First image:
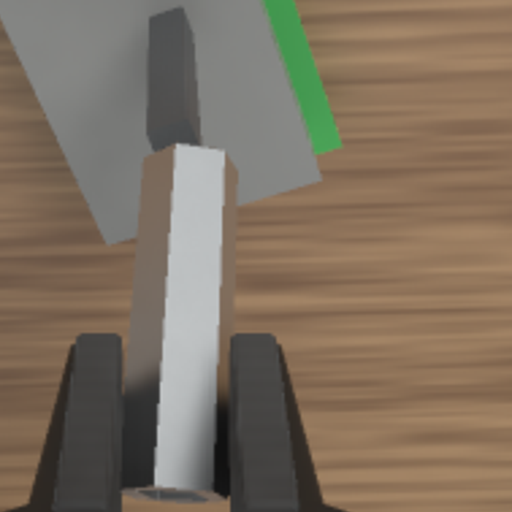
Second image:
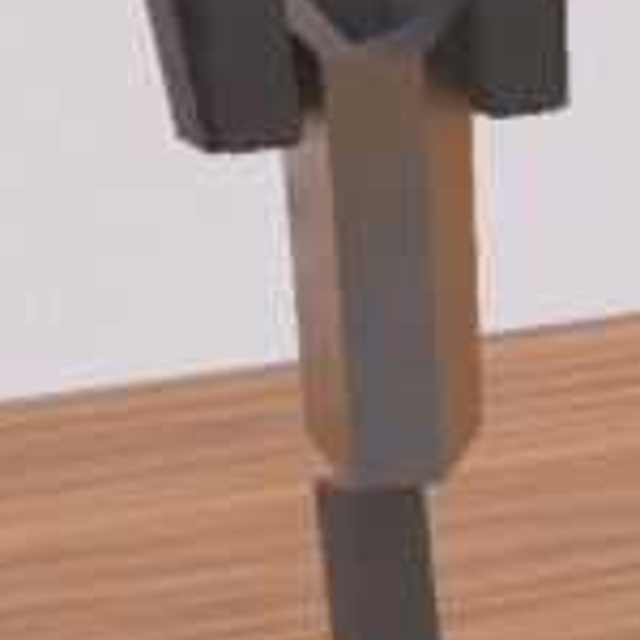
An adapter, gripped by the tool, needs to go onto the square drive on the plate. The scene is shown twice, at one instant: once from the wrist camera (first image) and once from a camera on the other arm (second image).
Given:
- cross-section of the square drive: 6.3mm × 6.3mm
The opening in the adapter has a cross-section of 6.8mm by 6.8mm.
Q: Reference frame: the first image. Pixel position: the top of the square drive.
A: x=174, y=143
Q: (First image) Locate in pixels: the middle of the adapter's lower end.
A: x=191, y=162
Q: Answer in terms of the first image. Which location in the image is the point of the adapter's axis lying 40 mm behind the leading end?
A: x=174, y=479
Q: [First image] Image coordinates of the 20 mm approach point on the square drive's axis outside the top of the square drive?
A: x=176, y=229
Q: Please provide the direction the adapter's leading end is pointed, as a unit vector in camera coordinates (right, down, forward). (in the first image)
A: [0.06, -0.84, 0.54]
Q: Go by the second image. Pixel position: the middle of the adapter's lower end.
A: x=394, y=433
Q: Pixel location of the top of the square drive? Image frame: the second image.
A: x=367, y=477
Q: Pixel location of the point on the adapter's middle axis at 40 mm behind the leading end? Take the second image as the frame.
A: x=370, y=20
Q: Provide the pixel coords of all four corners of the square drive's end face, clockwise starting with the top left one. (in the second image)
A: x=310, y=479, x=381, y=462, x=425, y=475, x=353, y=492
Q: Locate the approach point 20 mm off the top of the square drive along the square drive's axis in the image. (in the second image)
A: x=339, y=216
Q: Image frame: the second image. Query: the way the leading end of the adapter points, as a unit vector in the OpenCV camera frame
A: [-0.04, 0.64, 0.77]
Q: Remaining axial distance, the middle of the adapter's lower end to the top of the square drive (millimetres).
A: 3 mm
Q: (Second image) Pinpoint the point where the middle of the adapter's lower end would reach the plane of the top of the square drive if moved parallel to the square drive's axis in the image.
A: x=399, y=476
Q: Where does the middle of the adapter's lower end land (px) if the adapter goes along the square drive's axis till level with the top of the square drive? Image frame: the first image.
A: x=190, y=149
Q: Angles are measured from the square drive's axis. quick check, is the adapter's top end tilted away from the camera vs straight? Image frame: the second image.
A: no
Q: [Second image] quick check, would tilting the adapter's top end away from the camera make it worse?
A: no
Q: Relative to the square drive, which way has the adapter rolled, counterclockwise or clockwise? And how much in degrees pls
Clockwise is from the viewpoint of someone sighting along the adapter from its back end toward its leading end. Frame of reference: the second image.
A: Clockwise, 1.9 degrees
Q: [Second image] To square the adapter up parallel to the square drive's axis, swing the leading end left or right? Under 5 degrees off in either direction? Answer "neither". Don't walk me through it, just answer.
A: neither
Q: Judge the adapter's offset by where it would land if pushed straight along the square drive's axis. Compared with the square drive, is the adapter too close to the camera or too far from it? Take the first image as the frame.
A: Too far
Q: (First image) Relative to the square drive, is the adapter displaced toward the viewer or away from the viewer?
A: Away from the viewer
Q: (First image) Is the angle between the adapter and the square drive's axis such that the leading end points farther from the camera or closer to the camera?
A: Closer
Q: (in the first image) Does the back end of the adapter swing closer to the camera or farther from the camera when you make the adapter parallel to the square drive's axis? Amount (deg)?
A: Closer, 32.9 degrees
